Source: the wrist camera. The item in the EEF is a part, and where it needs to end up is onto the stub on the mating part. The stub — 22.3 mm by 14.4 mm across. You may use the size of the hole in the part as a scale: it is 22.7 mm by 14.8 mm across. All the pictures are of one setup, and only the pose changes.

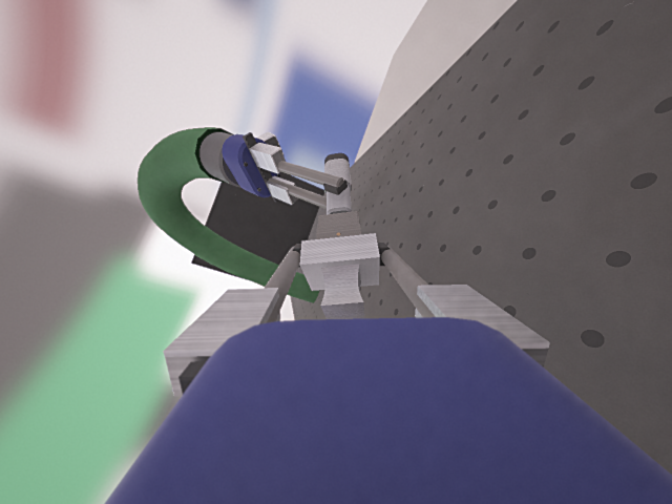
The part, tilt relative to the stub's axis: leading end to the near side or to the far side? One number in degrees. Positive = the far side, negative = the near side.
0

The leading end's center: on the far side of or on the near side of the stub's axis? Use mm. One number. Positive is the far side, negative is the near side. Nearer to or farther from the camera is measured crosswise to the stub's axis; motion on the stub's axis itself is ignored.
0.0
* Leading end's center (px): (339, 223)
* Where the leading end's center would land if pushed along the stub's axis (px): (339, 215)

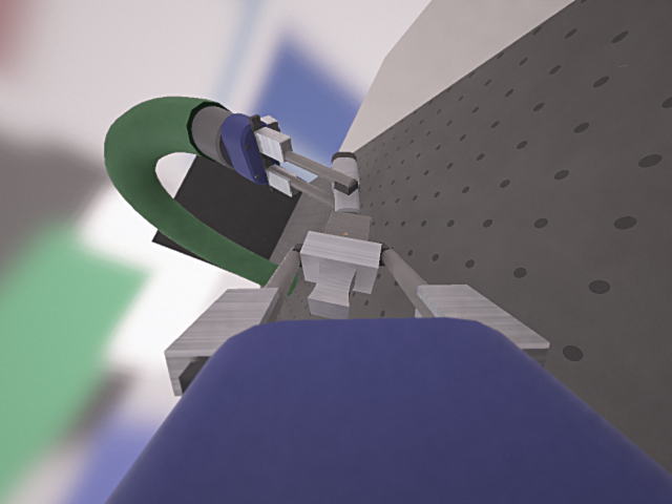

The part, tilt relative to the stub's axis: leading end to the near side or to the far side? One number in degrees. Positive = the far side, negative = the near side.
2

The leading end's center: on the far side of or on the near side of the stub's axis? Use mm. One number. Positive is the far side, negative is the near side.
-0.3
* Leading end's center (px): (350, 224)
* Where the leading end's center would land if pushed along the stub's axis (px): (350, 215)

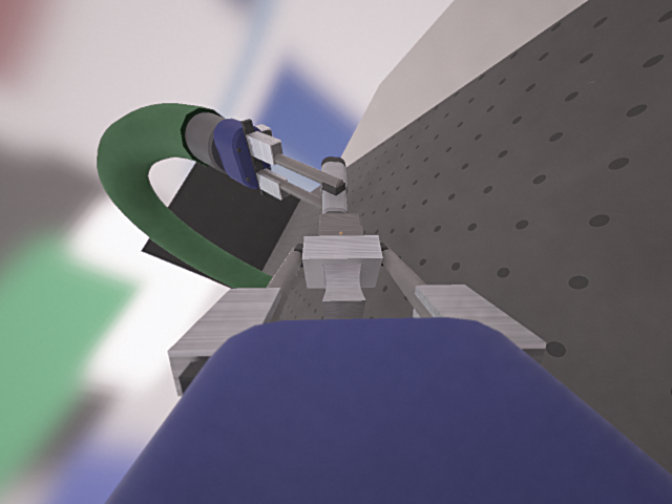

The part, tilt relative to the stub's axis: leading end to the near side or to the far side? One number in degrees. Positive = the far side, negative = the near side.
0

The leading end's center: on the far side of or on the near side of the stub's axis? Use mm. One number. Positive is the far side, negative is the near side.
0.8
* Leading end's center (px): (339, 224)
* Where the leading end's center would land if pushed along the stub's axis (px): (339, 216)
